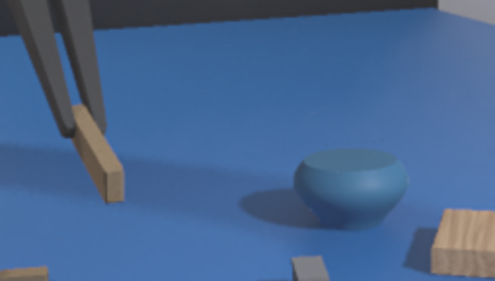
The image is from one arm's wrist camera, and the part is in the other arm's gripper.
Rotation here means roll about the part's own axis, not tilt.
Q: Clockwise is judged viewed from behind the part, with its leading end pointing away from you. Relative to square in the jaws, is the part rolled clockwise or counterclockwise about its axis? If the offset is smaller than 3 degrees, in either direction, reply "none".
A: Clockwise
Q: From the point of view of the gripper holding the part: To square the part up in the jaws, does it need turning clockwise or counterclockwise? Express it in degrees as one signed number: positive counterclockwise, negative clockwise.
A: 10
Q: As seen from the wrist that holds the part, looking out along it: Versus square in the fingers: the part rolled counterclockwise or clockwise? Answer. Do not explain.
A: Clockwise
